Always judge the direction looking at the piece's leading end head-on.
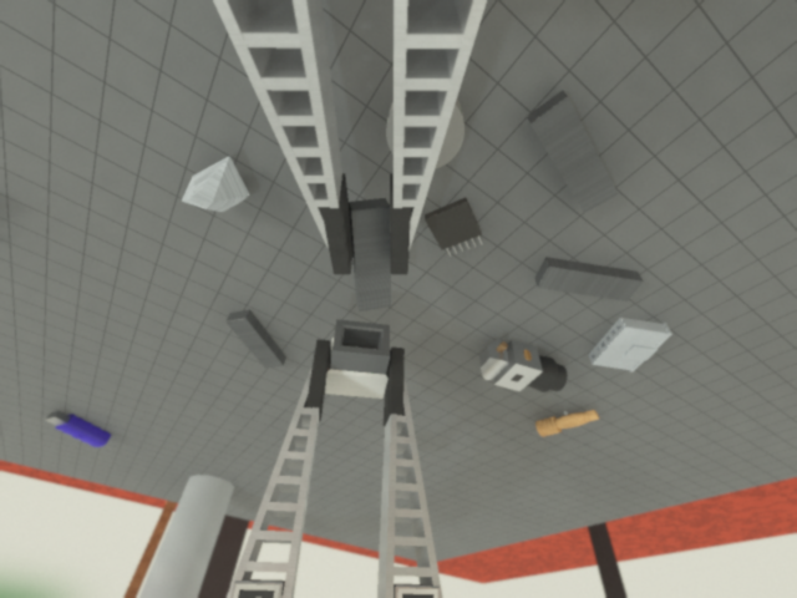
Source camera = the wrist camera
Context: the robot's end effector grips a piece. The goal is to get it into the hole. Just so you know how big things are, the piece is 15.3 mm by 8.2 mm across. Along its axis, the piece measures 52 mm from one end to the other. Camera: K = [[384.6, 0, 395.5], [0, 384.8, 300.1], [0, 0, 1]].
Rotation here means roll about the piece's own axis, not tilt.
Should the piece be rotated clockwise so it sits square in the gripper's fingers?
no
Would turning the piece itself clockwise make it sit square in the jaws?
no
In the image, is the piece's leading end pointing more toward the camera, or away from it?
away
